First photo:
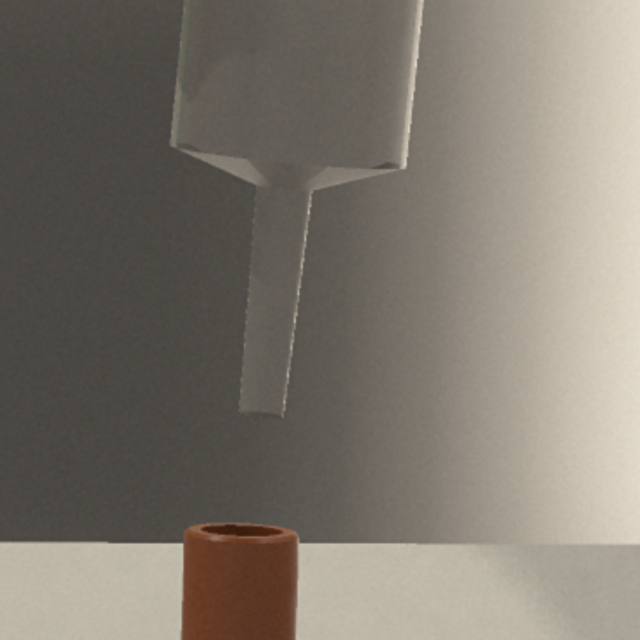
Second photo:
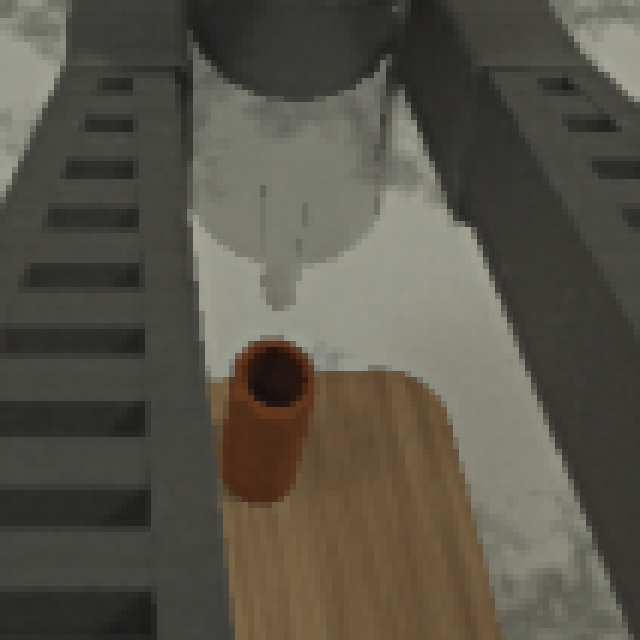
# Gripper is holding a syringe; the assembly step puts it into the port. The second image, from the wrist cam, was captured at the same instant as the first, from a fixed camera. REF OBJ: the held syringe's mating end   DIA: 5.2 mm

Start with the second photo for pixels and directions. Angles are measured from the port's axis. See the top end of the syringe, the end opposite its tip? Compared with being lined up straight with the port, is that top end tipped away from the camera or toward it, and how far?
Away from the camera, 2 degrees.
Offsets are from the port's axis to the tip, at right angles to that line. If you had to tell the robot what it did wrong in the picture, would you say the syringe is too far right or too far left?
I'd say it's too far left.
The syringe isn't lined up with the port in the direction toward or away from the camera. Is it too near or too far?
Too far
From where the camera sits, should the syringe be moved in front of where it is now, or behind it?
in front
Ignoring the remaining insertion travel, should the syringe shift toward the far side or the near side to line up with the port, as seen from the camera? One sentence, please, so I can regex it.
It should shift toward the near side.
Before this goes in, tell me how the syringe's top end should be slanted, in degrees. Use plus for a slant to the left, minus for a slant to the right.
-4°
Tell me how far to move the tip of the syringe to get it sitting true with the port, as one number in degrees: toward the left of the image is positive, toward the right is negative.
4°
